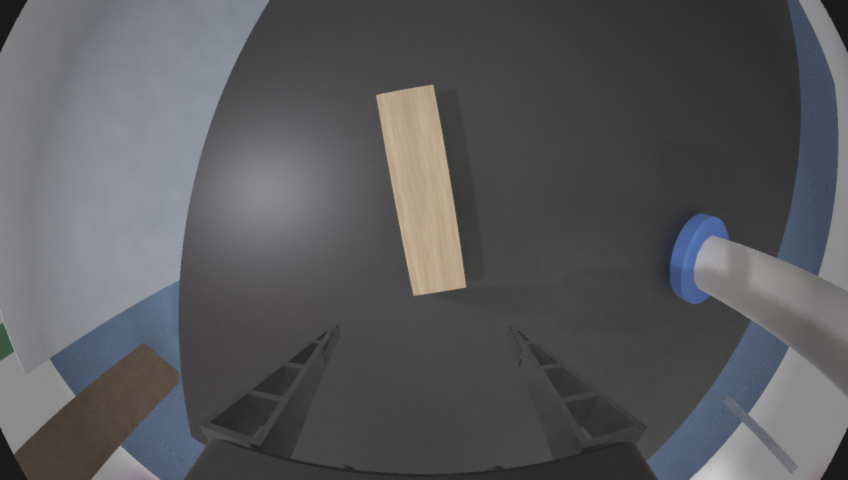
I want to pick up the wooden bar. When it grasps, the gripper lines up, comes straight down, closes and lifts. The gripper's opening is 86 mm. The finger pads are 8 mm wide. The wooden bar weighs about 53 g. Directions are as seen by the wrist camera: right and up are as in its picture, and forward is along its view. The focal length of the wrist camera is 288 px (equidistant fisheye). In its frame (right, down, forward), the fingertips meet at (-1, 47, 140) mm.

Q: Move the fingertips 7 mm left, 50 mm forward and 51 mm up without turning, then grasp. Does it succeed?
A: Yes.

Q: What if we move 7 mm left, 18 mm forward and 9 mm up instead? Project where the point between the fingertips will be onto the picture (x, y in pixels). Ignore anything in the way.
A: (411, 308)

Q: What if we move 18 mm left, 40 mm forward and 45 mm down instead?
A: (396, 375)

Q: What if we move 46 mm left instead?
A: (335, 330)

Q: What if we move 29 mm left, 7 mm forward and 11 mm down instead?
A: (368, 346)

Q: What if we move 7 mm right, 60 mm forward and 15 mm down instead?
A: (433, 326)

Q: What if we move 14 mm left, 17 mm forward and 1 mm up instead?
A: (398, 321)
